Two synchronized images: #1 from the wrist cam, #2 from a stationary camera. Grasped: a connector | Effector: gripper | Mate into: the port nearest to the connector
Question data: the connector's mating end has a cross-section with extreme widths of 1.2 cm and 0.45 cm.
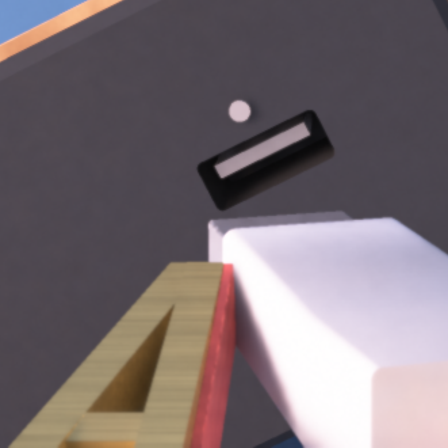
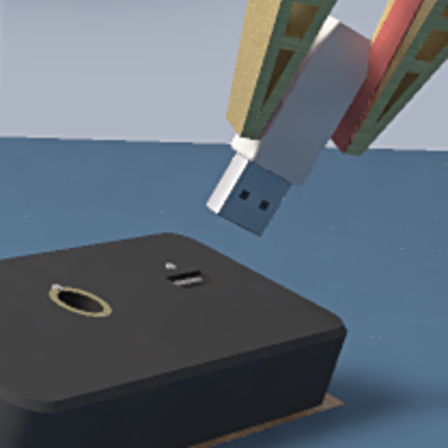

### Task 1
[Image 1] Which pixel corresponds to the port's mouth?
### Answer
[265, 160]
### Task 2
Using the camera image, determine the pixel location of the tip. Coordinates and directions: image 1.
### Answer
[277, 240]
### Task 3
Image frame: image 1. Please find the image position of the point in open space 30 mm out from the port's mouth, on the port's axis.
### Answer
[238, 249]
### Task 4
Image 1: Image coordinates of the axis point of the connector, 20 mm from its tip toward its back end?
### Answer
[339, 301]
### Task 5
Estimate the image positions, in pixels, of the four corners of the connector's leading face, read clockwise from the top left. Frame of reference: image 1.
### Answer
[208, 219], [344, 210], [344, 260], [209, 271]
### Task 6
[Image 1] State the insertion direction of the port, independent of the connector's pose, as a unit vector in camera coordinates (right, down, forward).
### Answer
[0.00, -0.15, 0.99]
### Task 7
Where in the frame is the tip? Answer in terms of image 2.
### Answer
[233, 221]
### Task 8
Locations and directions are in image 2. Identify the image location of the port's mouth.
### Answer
[192, 279]
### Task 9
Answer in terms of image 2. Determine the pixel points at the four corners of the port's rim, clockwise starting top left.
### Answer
[163, 277], [199, 270], [221, 281], [185, 289]
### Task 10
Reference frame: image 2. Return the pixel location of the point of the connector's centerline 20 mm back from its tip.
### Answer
[286, 130]
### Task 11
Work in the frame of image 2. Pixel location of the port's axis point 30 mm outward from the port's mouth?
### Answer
[240, 135]
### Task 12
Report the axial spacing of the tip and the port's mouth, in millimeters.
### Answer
14.1
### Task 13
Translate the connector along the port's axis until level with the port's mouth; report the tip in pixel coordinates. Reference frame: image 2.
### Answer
[210, 289]
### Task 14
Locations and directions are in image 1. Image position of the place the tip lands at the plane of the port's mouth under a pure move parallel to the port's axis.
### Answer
[286, 199]
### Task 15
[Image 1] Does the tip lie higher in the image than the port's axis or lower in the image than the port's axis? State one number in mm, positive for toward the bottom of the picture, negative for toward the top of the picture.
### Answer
3.8
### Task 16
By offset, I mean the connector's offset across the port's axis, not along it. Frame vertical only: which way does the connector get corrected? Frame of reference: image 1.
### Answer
Toward the top
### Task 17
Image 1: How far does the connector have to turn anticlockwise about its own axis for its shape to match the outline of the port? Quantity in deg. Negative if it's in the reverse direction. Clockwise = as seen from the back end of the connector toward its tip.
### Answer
27
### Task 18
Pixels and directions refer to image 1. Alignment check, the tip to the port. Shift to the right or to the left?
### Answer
Left
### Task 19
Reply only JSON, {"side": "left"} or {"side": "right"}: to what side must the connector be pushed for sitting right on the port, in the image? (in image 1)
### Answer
{"side": "left"}
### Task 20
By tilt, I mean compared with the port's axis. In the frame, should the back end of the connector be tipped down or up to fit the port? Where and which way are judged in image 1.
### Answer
down
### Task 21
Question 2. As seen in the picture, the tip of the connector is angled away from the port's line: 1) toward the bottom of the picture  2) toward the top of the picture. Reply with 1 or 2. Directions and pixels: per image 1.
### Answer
1
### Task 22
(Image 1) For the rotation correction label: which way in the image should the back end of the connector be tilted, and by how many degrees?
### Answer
Left, 17°
